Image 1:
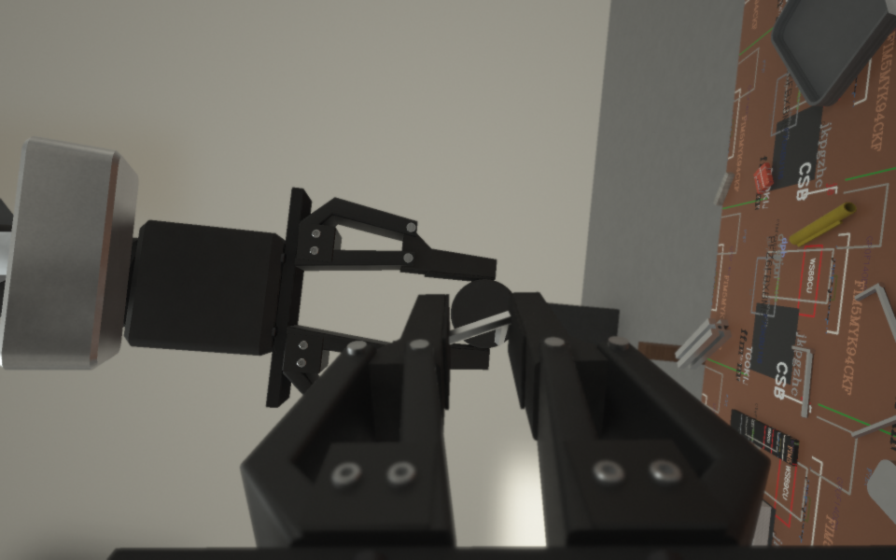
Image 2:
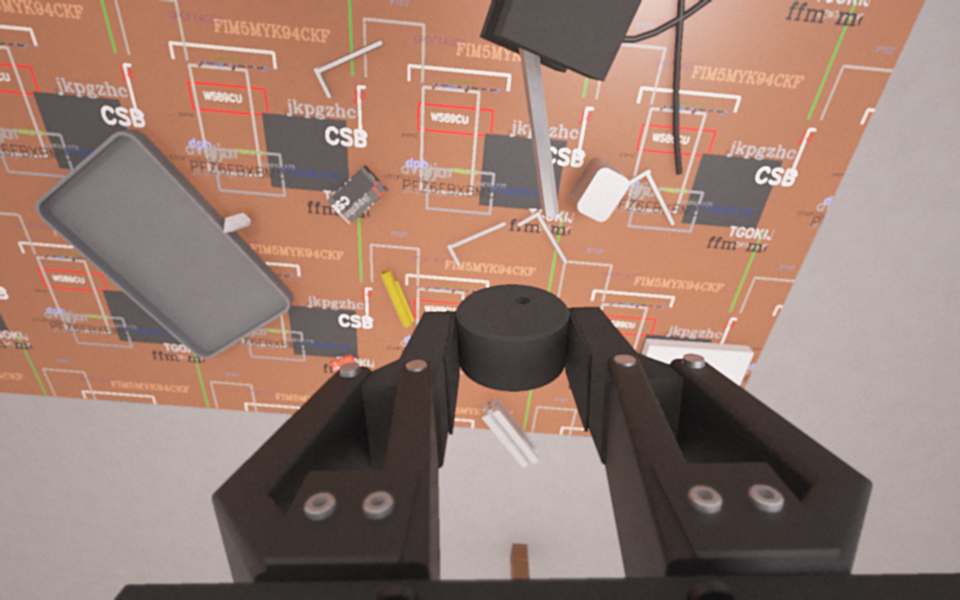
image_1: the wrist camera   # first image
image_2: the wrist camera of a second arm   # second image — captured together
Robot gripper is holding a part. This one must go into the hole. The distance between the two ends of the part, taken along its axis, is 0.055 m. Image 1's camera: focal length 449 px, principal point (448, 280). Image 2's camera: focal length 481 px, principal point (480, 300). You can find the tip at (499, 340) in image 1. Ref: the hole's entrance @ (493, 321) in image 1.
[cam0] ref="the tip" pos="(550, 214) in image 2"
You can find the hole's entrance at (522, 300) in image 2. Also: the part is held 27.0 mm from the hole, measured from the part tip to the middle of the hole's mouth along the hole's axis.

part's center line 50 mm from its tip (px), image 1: (503, 321)
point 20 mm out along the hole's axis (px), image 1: (497, 322)
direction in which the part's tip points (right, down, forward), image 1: [0.09, 0.25, 0.96]
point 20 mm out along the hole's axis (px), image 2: (523, 239)
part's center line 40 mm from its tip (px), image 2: (530, 62)
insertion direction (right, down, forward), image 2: [0.02, 0.88, 0.47]
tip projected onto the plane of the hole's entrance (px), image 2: (546, 298)
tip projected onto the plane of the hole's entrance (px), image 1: (494, 336)

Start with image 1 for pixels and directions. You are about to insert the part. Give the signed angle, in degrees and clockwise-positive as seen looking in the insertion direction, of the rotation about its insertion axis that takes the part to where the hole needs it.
+17.4°

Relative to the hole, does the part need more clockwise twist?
Yes.

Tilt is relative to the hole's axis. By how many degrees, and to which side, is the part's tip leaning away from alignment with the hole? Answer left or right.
3.2 degrees, right

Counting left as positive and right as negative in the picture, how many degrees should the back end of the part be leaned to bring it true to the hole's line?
-3.2°

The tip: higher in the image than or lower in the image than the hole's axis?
lower

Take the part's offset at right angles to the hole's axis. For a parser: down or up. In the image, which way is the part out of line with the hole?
down

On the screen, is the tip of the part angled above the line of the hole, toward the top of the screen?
No

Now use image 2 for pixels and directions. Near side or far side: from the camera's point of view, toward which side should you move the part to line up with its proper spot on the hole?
Near side

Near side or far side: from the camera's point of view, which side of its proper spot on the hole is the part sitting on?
Far side

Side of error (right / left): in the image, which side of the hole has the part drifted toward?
Right

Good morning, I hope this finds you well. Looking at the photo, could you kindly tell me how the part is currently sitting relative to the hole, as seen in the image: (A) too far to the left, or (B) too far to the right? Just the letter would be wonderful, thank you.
B
